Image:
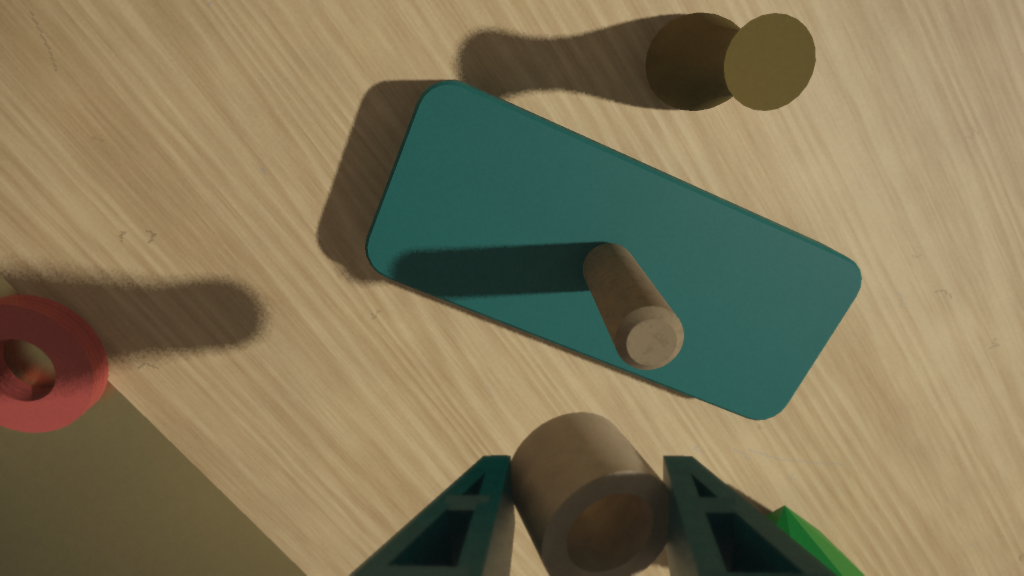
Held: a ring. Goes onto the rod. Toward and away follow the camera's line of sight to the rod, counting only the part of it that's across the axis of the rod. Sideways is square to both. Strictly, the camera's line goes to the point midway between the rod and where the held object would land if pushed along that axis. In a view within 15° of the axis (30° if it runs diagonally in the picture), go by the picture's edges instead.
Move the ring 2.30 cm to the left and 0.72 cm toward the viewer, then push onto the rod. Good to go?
Not yet. That move goes the wrong way. Swing the ring's tail end 14° to the left and 7° toward the viewer, pivoting on its leading end. Move the ring 2.30 cm to the right and 0.72 cm toward the viewer. Then slide it straight on.
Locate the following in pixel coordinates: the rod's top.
(651, 342)
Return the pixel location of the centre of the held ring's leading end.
(567, 467)
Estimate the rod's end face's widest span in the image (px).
51 px
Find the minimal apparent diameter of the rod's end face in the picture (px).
45 px
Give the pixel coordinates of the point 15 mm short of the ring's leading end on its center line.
(603, 522)
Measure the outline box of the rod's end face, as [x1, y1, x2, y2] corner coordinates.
[626, 319, 676, 365]
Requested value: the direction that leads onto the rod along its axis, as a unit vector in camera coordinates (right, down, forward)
[-0.03, -0.33, 0.94]
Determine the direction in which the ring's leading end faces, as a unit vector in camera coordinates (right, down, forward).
[-0.31, -0.34, 0.89]
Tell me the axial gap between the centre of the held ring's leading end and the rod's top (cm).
2.07 cm
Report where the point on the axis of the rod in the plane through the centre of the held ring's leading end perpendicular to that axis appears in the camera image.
(680, 391)
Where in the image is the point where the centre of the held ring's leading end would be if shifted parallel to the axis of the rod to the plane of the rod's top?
(556, 408)
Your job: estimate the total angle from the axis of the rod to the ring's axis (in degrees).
16°
